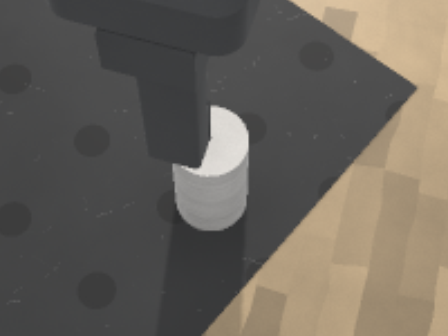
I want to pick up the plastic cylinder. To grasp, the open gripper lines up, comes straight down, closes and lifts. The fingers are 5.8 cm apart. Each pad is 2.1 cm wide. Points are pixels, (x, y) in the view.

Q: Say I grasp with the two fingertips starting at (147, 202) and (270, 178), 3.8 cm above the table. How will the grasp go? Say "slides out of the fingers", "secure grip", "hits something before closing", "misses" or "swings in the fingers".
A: secure grip
